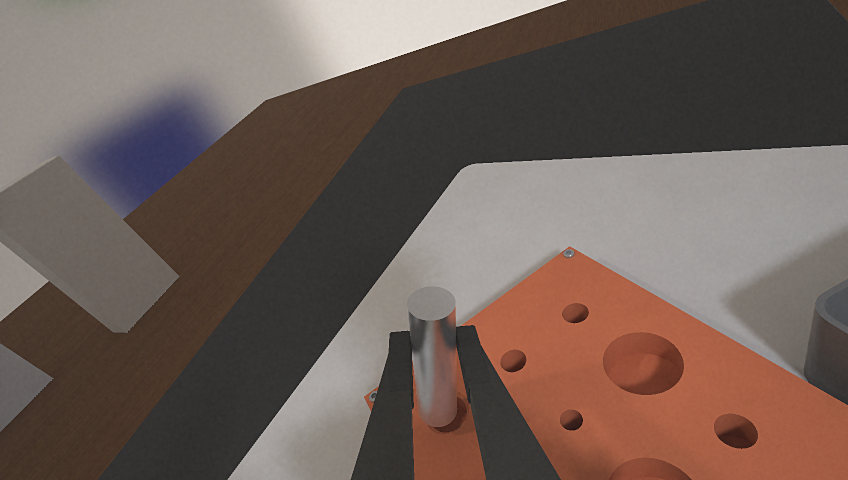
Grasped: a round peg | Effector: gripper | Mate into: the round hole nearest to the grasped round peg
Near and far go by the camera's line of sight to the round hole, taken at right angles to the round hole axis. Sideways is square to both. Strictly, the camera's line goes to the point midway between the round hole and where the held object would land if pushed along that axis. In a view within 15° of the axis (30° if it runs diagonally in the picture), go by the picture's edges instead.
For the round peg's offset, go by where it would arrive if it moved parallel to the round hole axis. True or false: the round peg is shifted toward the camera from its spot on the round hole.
True
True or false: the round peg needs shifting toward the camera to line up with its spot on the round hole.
False
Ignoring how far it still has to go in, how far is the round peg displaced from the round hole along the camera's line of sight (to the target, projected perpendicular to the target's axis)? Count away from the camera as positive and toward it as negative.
-2.6 mm
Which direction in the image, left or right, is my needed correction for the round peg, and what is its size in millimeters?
Right, 3.0 mm
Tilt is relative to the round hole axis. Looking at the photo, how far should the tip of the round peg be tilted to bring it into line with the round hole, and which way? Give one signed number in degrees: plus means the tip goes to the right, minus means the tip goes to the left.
17°
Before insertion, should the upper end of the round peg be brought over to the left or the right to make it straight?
left
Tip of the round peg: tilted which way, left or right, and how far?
17° to the left
